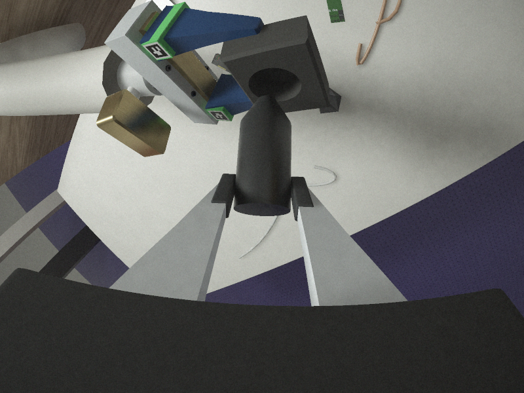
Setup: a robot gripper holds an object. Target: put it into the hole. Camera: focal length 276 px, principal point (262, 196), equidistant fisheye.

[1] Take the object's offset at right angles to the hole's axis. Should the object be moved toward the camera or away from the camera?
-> toward the camera

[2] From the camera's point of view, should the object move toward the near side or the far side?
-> Toward the near side.

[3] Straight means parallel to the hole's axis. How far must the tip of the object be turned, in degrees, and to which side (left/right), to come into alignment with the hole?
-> 2 degrees, right

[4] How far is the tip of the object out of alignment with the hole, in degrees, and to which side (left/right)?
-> 2 degrees, left

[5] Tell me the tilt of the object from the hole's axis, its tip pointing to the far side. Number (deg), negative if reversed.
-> -2

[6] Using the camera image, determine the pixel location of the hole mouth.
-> (274, 85)

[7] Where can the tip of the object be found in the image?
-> (266, 100)

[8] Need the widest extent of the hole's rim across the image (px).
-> 53

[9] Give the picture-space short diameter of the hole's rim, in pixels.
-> 33

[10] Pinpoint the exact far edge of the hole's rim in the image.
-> (273, 101)

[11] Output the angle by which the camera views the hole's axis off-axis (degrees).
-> 50

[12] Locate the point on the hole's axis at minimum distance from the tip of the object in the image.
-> (274, 94)

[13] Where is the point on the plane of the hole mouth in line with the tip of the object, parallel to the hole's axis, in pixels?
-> (267, 92)

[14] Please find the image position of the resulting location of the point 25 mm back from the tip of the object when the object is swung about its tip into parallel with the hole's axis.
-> (264, 136)

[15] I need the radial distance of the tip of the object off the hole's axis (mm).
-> 7.8
